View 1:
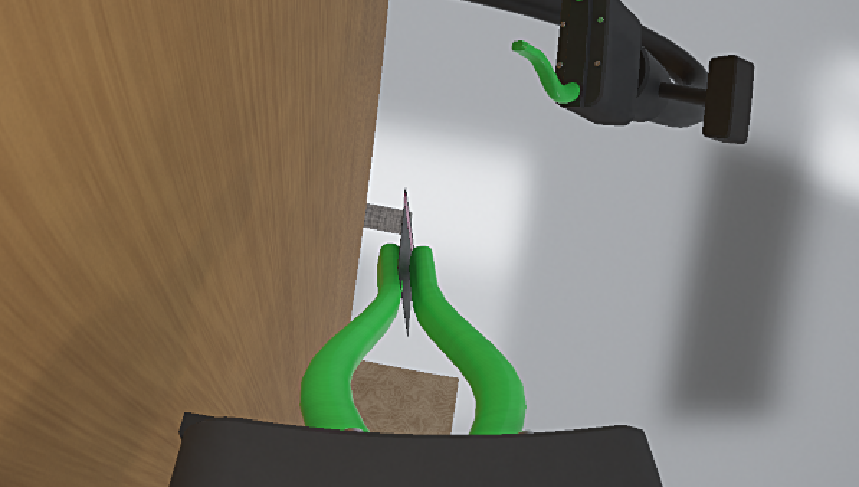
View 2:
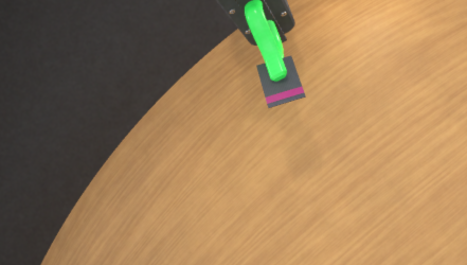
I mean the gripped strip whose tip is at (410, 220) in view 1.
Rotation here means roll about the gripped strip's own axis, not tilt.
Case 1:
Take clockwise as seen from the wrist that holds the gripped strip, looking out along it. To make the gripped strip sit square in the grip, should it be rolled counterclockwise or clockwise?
Clockwise

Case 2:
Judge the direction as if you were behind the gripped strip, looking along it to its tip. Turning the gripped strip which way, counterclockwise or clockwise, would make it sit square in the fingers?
Clockwise

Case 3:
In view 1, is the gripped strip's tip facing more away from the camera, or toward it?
Away

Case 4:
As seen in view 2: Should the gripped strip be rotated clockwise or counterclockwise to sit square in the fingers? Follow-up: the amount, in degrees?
17° counterclockwise

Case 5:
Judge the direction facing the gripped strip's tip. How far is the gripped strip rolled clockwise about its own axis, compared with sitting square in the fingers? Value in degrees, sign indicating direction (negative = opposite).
17
